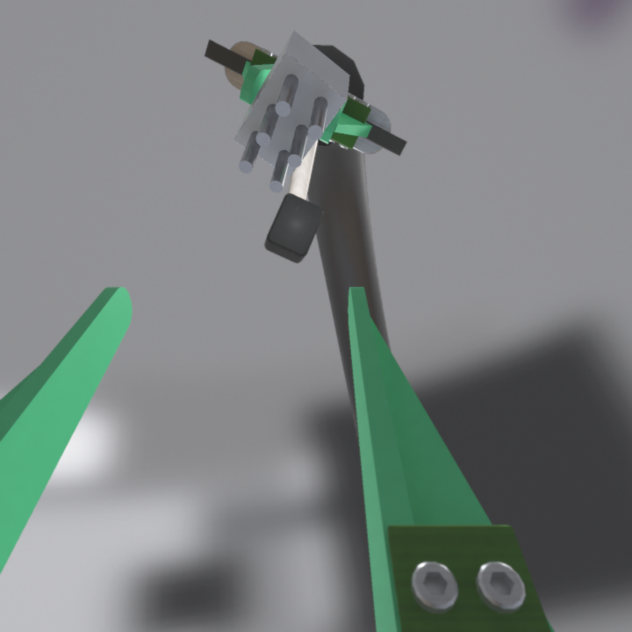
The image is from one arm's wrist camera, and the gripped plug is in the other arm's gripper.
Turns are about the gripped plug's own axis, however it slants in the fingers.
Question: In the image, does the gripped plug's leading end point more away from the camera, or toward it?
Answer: Toward

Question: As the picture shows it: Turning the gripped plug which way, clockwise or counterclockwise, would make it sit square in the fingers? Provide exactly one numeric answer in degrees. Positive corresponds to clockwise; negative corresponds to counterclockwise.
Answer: -13

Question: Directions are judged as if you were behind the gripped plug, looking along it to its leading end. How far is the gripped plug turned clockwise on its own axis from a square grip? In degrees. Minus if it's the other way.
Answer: -13

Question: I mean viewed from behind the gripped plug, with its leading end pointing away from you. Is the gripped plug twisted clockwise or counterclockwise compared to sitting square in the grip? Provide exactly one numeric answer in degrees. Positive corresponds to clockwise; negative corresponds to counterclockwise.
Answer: -13

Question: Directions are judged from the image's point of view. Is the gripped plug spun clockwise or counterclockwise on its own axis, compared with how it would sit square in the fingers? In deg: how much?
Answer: 13 deg clockwise
